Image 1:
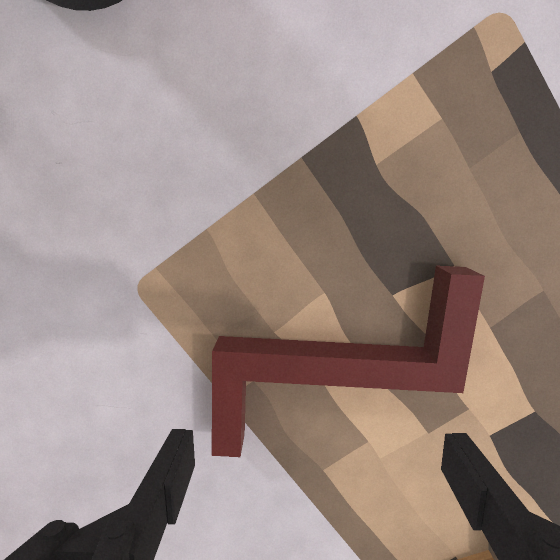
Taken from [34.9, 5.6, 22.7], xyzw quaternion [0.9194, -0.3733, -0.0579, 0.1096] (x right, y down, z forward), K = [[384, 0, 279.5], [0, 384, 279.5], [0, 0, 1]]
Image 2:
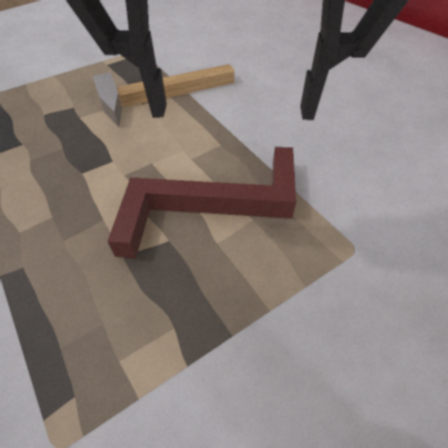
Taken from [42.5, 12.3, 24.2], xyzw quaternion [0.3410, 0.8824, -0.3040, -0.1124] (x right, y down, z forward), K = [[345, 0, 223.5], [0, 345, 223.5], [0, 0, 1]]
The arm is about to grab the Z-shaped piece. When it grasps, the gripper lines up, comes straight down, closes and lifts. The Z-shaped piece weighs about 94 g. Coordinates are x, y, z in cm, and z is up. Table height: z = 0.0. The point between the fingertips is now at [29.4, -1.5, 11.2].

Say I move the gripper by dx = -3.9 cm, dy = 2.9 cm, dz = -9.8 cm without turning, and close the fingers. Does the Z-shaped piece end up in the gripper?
No
